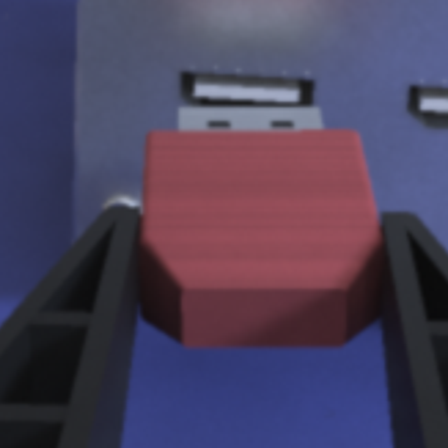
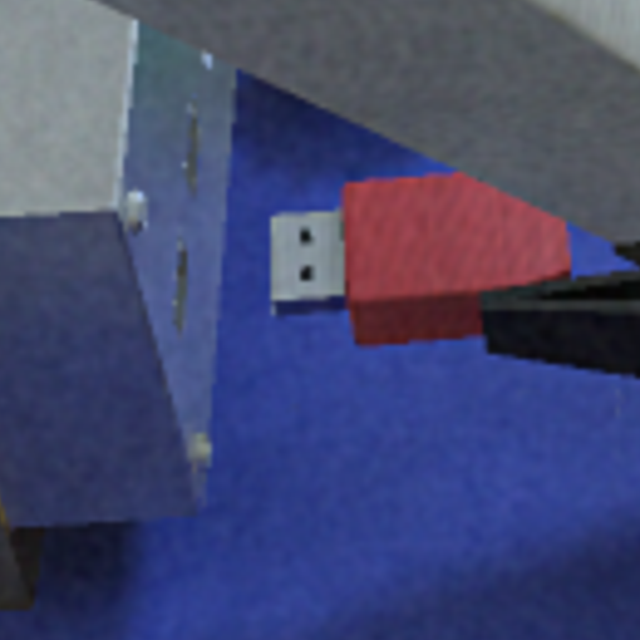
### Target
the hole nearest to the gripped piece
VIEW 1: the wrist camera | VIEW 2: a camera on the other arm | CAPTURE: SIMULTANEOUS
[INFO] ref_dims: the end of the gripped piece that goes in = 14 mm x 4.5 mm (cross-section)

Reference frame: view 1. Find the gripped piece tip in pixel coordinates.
x=248, y=126
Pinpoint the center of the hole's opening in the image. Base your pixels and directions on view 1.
x=246, y=96
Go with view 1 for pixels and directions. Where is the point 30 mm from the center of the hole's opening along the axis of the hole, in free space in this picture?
x=241, y=226
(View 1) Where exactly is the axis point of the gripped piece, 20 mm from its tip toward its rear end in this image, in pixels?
x=256, y=223
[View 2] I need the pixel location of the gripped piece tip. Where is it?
x=273, y=271
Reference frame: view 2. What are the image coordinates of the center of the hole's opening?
x=181, y=288
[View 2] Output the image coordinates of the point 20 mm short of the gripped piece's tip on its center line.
x=439, y=257
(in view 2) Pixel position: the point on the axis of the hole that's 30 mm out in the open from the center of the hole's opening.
x=430, y=271
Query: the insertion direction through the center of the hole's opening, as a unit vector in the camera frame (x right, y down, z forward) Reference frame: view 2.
[-1.00, 0.07, 0.00]
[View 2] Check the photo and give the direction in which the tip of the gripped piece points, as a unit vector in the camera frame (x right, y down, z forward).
[-0.99, 0.09, -0.04]
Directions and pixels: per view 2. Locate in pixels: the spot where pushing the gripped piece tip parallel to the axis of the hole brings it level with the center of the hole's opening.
x=178, y=277
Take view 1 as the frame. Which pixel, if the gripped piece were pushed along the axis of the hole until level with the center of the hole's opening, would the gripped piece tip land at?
x=250, y=83
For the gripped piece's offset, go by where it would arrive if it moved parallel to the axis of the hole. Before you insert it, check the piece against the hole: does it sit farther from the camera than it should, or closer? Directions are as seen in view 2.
Closer
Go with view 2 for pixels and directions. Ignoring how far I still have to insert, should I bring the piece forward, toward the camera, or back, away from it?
I should bring it back.
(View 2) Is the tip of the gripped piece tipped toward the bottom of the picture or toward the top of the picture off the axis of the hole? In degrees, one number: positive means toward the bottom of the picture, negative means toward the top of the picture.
+1
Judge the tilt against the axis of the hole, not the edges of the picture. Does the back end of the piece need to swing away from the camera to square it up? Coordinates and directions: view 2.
No
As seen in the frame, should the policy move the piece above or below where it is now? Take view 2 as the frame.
Below
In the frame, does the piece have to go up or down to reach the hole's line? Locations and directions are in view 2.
It has to go down in the frame.
